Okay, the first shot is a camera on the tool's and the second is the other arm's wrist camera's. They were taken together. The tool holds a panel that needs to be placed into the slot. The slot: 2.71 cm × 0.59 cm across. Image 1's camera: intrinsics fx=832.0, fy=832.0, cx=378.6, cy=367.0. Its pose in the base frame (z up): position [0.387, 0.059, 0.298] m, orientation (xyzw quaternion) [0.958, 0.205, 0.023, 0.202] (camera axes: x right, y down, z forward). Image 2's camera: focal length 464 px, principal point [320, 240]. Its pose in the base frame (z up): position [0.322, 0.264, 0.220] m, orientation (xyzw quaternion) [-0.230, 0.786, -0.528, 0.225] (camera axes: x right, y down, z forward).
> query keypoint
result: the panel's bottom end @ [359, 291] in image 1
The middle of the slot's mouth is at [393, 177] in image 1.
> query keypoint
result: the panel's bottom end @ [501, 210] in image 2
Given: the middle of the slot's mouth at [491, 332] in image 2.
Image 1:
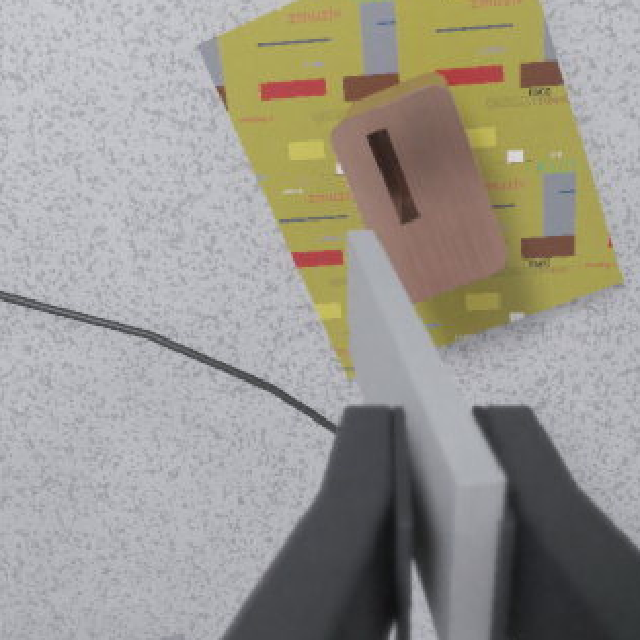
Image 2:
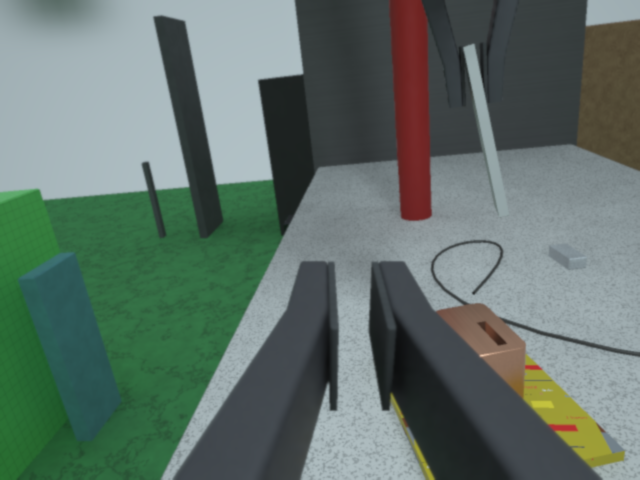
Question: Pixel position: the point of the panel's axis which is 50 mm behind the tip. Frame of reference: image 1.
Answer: [406, 407]
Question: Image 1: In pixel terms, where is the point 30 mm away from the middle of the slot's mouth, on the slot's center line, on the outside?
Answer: [391, 199]
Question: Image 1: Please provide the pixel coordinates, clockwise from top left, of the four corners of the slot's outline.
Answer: [366, 135], [385, 127], [420, 217], [401, 225]
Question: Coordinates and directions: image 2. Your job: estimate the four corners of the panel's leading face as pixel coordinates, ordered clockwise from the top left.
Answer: [494, 205], [503, 203], [509, 215], [499, 217]
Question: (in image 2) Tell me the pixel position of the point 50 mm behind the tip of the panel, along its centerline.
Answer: [483, 123]
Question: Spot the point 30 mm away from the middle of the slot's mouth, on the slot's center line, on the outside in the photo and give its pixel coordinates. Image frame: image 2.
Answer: [492, 288]
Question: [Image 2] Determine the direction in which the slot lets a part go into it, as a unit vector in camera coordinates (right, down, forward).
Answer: [0.11, 0.93, 0.34]
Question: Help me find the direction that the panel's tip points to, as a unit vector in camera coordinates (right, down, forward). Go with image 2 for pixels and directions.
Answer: [0.29, 0.93, 0.24]
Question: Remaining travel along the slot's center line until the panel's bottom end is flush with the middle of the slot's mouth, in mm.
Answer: 74 mm
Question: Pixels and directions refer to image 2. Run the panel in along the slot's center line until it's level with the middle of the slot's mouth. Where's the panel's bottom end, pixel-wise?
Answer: [498, 324]
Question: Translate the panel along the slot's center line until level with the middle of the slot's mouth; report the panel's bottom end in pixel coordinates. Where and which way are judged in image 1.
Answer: [375, 211]
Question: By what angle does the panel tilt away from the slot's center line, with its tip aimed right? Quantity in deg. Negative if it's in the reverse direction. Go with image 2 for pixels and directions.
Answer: 11.7
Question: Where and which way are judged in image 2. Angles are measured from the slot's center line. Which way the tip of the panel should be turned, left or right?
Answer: It should be turned to the left.
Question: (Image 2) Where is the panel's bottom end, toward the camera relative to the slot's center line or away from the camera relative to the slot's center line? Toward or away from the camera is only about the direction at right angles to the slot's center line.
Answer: Away
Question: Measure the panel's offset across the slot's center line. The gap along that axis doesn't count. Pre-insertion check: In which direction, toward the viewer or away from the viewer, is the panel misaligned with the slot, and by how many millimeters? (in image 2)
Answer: Away from the viewer, 10 mm
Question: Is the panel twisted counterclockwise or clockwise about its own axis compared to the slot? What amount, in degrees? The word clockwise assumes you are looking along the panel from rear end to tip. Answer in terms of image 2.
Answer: Clockwise, 21.8 degrees
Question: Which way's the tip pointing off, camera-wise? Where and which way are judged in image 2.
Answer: Toward the camera.
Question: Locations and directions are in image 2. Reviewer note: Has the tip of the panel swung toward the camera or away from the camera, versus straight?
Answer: The tip has swung 1.6° toward the camera.
